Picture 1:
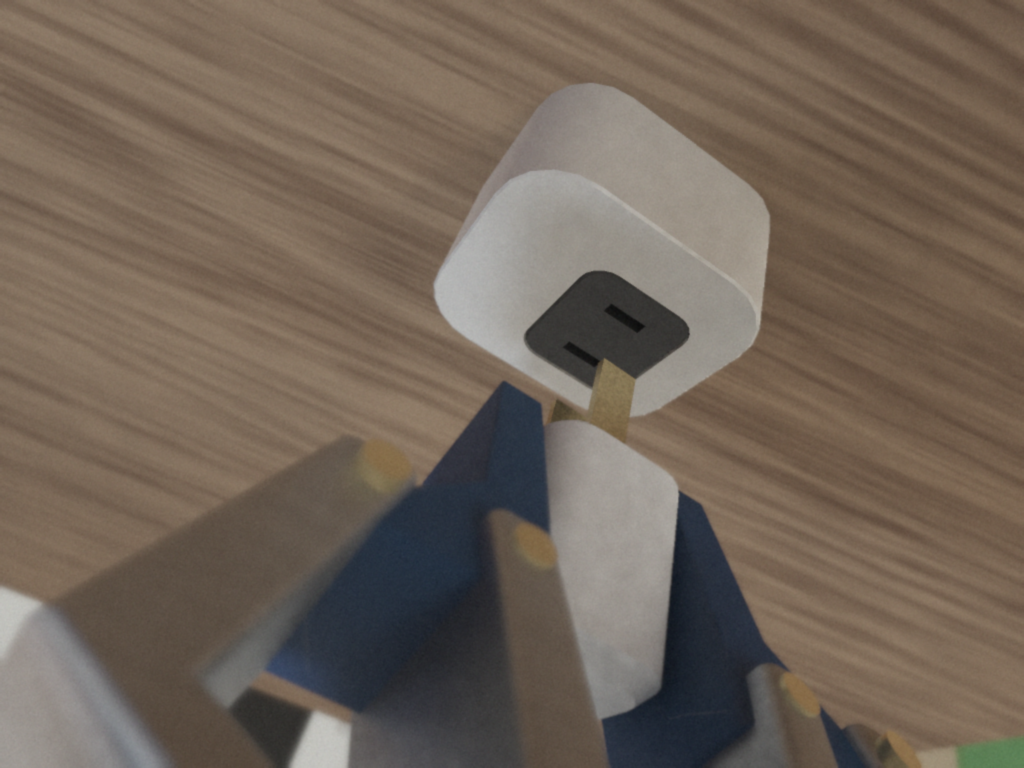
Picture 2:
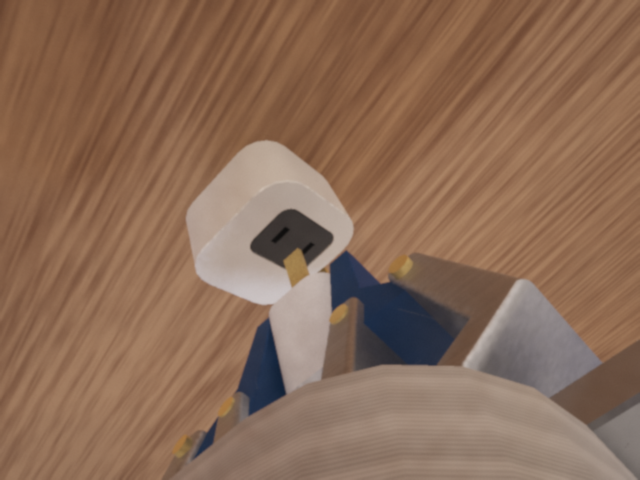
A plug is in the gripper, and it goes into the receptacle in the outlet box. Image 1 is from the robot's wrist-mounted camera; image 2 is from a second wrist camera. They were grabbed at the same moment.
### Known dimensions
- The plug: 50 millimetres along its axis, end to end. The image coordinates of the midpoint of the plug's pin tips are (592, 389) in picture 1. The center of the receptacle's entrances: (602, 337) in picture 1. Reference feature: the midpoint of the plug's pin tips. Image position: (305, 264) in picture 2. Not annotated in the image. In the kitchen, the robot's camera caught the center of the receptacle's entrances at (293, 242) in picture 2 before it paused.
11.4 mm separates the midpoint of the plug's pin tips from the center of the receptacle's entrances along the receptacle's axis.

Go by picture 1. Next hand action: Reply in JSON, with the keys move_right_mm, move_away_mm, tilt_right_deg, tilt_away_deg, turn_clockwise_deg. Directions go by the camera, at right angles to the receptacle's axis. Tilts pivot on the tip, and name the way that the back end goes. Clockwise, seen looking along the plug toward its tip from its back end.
{"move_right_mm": -0.8, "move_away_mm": -0.3, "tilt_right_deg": -2, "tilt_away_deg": 6, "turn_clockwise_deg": -2}
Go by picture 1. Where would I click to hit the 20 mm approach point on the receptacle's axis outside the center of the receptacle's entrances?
(576, 428)
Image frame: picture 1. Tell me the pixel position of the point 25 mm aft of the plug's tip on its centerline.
(564, 515)
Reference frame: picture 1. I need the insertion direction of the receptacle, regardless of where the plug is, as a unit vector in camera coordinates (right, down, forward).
[0.28, -0.75, 0.60]
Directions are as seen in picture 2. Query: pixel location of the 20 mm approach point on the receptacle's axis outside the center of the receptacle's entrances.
(312, 284)
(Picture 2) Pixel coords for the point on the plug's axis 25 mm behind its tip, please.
(326, 321)
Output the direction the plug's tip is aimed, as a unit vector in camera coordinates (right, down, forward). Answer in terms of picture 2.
[-0.25, -0.60, 0.76]
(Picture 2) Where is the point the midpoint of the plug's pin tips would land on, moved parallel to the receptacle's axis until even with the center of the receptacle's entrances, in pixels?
(295, 241)
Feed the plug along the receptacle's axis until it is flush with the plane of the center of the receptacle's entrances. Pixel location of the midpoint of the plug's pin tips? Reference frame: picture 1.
(606, 339)
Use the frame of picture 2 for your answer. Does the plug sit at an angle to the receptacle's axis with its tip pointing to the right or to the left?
right
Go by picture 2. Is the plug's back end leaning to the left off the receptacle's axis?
yes
